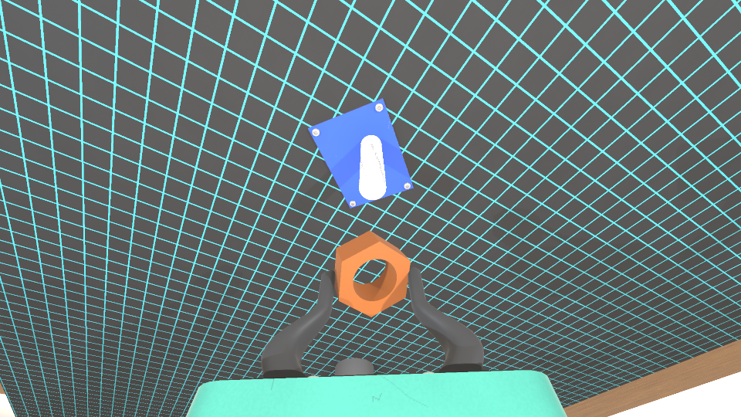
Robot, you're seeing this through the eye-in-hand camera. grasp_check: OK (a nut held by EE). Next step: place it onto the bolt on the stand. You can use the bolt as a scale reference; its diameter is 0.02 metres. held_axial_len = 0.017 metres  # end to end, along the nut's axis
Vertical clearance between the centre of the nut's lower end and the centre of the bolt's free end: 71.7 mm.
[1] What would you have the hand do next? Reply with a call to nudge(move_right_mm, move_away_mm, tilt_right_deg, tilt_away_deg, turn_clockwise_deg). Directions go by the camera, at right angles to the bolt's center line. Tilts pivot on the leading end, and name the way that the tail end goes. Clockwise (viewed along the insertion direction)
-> nudge(4.6, 0.0, -15, 23, 0)
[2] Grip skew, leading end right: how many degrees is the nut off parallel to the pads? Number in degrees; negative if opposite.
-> -15
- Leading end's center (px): (366, 265)
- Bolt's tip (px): (372, 189)
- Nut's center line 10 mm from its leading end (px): (371, 273)
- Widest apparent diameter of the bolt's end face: 25 px
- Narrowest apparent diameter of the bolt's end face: 21 px
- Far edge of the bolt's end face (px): (372, 199)
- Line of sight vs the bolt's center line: 32°
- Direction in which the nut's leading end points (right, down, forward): [-0.26, -0.22, 0.94]
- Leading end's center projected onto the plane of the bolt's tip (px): (366, 189)
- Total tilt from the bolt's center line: 27°
